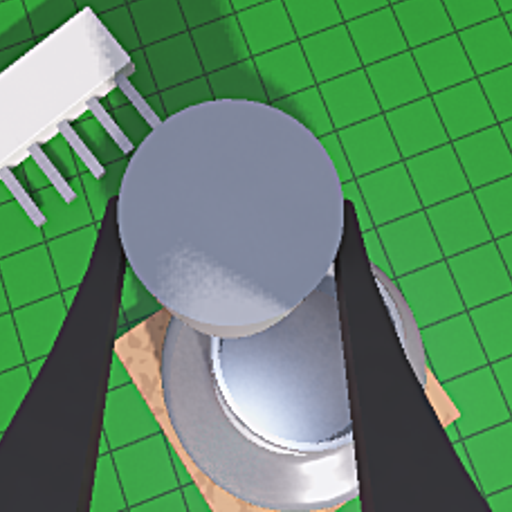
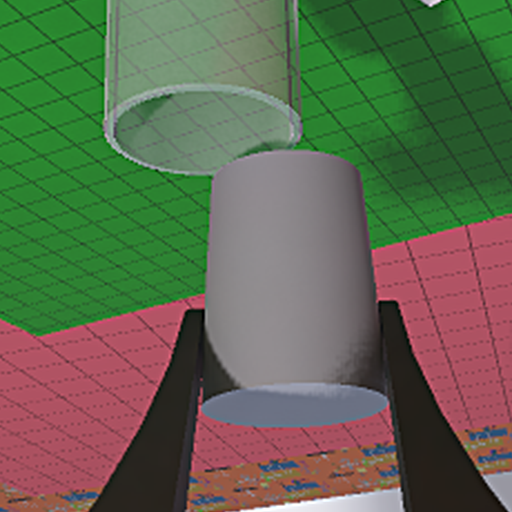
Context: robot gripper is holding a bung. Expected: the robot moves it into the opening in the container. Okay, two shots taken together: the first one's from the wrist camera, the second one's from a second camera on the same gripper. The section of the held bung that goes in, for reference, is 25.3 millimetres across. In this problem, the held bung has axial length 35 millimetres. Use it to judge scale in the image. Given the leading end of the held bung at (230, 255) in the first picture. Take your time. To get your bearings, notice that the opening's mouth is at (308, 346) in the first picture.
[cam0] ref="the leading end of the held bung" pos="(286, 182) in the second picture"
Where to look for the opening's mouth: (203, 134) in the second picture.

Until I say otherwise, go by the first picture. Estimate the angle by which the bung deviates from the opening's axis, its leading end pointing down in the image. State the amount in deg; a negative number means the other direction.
0

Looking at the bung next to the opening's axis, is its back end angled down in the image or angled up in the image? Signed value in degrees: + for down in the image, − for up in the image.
0

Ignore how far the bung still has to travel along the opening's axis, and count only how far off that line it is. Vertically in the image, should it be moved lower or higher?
Lower

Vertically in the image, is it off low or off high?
High
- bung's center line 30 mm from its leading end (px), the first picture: (230, 216)
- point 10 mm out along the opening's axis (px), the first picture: (313, 339)
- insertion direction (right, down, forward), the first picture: [-0.01, 0.38, 0.93]
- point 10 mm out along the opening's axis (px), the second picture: (204, 197)
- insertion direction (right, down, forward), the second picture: [-0.03, -0.93, 0.36]
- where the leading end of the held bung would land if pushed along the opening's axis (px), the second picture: (286, 166)
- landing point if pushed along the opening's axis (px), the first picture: (230, 258)
